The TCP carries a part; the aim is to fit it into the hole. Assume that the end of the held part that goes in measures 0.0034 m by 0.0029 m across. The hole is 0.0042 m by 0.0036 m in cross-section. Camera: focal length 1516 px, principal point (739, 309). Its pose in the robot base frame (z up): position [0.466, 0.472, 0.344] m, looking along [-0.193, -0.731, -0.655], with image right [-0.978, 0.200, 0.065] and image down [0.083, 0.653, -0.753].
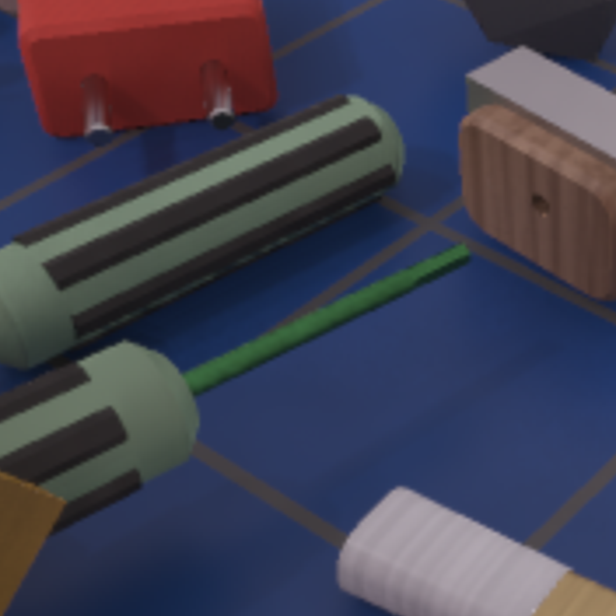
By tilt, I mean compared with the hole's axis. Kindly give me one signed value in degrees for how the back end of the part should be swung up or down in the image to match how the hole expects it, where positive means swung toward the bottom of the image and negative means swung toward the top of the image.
+5.2°
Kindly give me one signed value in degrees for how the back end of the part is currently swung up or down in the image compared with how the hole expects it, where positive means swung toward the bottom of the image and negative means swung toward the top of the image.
-5.2°
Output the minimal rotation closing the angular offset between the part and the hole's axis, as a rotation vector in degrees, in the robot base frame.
[-2, 2, 5]
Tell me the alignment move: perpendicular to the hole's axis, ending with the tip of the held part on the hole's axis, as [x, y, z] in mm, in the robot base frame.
[1.2, -1.4, -1.8]
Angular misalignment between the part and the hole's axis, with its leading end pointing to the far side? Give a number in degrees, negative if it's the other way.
-1.5
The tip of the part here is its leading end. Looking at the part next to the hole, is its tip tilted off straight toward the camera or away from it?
Its tip is tilted off toward the camera.
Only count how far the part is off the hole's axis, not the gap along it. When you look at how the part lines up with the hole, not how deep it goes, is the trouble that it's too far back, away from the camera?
No
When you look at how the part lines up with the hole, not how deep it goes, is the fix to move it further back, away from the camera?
Yes
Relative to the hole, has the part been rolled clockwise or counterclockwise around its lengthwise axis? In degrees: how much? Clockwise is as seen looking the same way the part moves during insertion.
Can't tell exactly from this view: somewhere between 14.0° clockwise and 51.0° counterclockwise. I'd look again from closer, or from another side.
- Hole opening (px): (541, 205)
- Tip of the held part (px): (465, 252)
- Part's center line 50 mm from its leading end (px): (143, 407)
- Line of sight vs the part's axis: 61.1°
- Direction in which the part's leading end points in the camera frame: [0.69, -0.41, 0.60]
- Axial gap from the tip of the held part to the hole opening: 17 mm
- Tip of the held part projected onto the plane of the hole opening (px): (549, 200)
